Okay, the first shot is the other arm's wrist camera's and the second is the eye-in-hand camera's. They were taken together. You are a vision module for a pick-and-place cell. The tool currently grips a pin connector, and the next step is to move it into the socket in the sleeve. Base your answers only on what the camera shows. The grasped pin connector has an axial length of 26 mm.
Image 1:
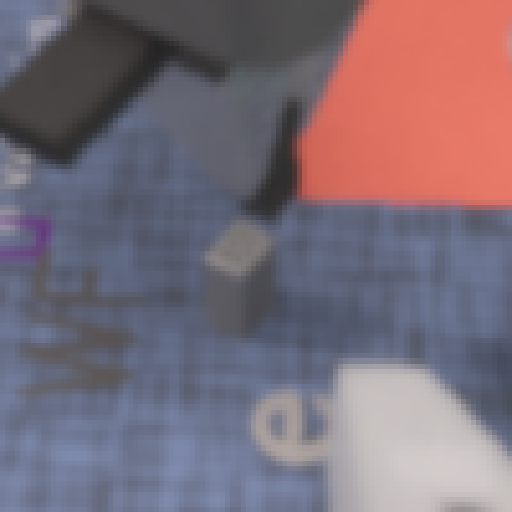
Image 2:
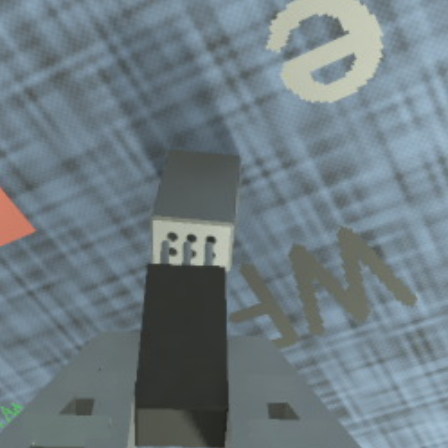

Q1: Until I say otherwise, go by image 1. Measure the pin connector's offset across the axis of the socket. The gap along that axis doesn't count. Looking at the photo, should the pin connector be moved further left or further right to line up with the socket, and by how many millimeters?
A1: Further left, 5.0 mm

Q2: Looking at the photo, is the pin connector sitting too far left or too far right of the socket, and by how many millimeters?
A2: Too far right, 5.0 mm

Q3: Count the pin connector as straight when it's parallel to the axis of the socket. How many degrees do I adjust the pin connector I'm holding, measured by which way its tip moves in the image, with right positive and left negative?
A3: -3°

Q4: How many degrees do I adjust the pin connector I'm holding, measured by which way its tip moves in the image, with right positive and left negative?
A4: -3°

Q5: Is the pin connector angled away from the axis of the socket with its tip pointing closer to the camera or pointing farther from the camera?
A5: farther

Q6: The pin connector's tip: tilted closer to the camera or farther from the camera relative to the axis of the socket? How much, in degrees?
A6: farther, 5 degrees

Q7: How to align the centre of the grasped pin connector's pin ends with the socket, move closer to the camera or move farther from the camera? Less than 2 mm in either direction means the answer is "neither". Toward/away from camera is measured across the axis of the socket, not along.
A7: farther

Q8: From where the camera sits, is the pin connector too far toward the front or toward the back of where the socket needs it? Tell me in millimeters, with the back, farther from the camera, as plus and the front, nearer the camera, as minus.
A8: -3.7 mm

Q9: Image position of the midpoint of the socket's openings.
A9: (241, 246)

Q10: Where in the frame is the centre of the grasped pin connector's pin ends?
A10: (271, 223)

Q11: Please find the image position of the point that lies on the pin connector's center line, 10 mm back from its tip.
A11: (269, 182)

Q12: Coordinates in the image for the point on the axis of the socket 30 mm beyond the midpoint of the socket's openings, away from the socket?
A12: (241, 109)

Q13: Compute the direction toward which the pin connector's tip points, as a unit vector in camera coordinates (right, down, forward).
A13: [0.04, 0.63, 0.77]

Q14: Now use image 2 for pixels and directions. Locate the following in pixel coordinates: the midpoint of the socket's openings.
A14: (191, 246)

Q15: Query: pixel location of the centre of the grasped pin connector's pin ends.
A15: (186, 253)

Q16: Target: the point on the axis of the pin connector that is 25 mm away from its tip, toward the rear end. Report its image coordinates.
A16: (181, 418)

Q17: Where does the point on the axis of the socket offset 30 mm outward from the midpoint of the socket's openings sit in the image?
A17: (158, 424)

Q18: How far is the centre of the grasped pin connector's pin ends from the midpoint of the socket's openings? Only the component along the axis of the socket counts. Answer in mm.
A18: 9.1 mm

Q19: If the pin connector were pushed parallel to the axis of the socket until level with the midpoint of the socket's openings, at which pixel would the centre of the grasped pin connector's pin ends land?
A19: (195, 208)

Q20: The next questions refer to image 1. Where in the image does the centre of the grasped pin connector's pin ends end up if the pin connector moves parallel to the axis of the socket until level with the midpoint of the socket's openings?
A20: (271, 262)

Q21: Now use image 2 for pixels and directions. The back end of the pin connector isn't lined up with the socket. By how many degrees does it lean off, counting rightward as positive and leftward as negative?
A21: +5°

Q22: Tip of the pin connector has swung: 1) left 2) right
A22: 1

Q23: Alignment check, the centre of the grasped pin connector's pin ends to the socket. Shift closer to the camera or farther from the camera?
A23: farther

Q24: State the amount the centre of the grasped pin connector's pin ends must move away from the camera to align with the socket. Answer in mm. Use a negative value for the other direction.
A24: 6.2
